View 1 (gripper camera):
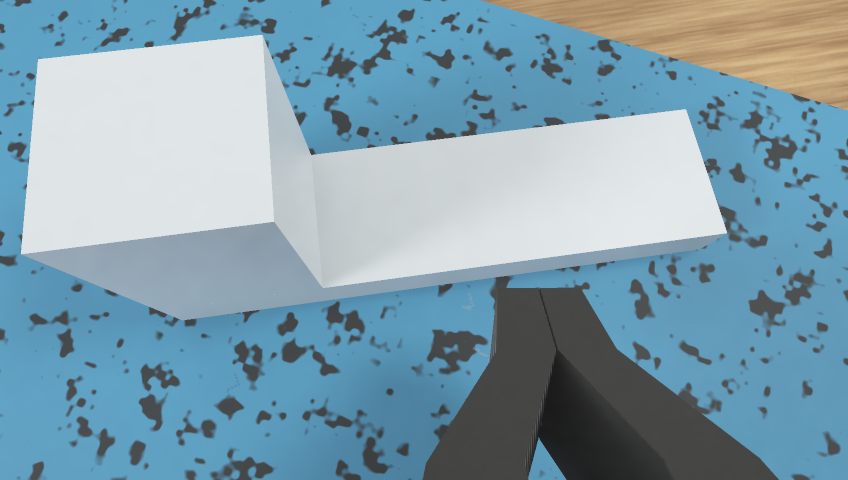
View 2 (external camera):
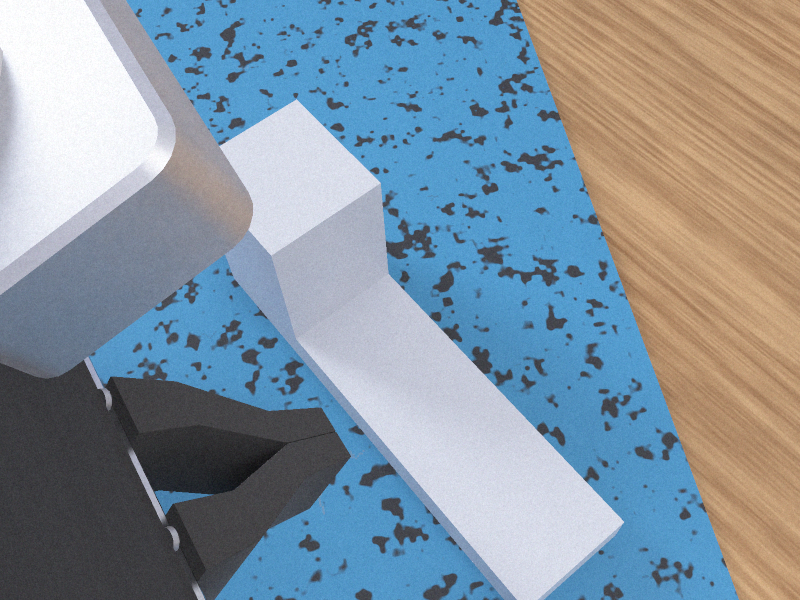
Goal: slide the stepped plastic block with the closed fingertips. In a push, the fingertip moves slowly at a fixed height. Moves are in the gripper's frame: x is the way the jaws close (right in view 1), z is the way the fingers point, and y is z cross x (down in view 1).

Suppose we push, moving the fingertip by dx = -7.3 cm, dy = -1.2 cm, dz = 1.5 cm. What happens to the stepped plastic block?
It slides, and turns clockwise by about 25° (seen from above).

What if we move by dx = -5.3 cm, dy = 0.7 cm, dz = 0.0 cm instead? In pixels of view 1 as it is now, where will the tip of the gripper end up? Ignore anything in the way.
(264, 365)

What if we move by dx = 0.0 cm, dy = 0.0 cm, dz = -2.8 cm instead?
(564, 466)

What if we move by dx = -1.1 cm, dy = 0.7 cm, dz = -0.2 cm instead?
(471, 366)

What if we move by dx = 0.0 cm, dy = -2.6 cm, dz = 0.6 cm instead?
(542, 203)
